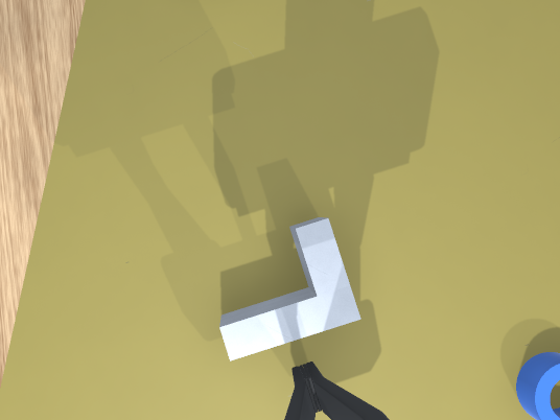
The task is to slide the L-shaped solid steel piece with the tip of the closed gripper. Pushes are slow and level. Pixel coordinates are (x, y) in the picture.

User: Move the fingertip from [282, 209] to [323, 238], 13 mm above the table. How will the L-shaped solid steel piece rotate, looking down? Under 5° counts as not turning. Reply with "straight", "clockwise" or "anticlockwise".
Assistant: clockwise
